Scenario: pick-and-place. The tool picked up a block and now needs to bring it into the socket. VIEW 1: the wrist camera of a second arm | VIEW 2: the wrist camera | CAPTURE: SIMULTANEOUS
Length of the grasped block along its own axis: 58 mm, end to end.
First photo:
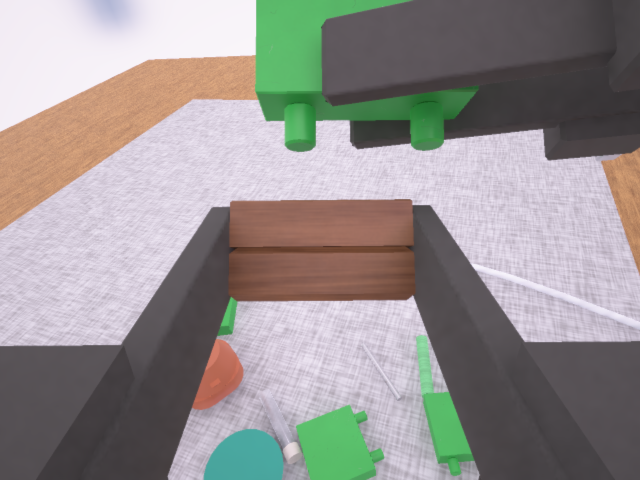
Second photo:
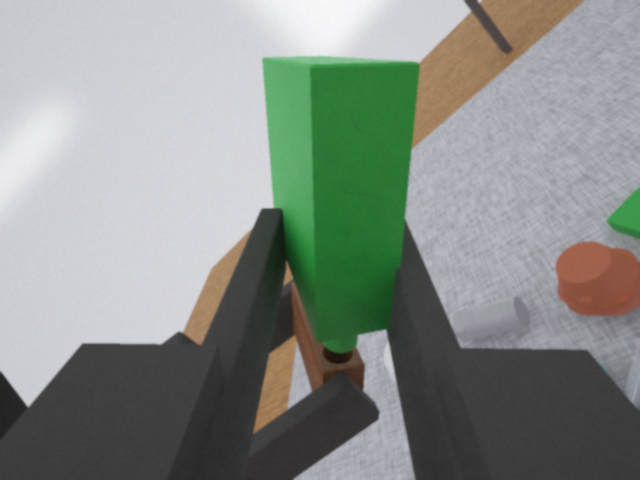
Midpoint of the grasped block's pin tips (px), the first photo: [363, 146]
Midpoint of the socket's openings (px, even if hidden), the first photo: [321, 204]
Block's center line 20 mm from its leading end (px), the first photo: [362, 71]
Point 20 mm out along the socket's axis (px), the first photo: [320, 128]
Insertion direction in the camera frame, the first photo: [0.01, 0.99, -0.11]
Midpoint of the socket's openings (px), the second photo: [322, 316]
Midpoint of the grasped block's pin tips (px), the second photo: [322, 301]
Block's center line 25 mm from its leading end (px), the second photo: [321, 216]
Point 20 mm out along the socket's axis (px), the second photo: [322, 261]
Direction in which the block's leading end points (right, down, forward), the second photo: [0.01, 0.89, 0.46]
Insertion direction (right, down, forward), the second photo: [0.01, 0.89, 0.46]
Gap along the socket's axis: 14.0 mm
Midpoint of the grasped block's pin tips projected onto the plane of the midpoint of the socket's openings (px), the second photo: [322, 341]
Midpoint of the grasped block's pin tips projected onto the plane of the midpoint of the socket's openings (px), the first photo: [365, 201]
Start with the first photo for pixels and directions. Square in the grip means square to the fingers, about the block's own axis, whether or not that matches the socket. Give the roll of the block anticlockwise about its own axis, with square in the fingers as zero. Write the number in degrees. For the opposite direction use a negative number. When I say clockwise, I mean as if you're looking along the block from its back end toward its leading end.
16.4
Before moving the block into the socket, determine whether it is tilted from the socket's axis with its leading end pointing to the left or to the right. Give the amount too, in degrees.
0.0°
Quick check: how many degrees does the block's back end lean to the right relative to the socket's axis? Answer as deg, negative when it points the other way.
0.0
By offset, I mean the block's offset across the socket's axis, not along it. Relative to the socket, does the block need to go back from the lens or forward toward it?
Back from the lens, 2.3 mm.
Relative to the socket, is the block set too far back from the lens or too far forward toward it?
Too far forward toward the lens, 2.3 mm.
